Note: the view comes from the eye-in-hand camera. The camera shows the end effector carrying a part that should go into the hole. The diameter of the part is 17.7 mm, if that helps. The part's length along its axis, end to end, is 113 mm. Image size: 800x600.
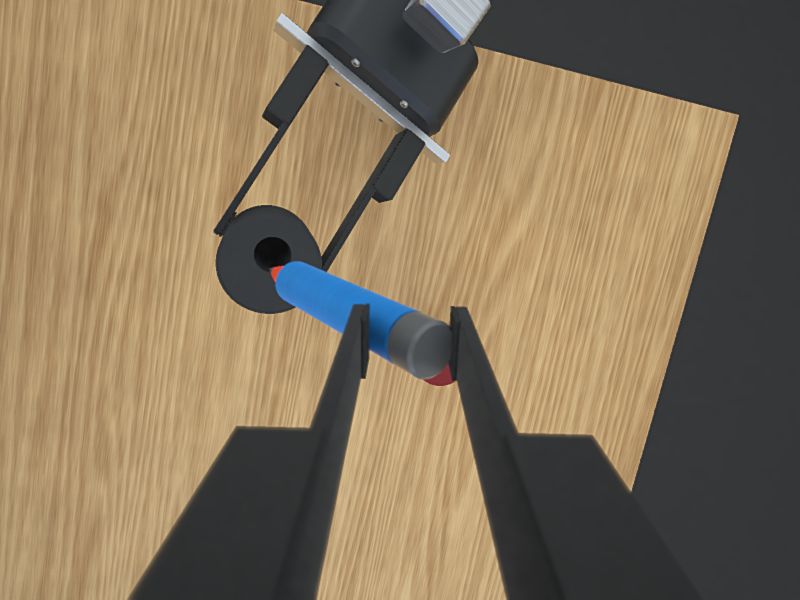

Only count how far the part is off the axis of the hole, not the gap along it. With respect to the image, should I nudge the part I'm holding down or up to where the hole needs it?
up

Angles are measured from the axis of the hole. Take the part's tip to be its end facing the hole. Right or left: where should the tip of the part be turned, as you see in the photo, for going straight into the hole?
right

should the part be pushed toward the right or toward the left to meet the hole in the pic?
toward the right

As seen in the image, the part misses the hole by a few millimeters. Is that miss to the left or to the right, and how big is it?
To the left, 1.6 mm

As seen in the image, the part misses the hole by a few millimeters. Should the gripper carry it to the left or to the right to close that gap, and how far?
To the right, 1.6 mm
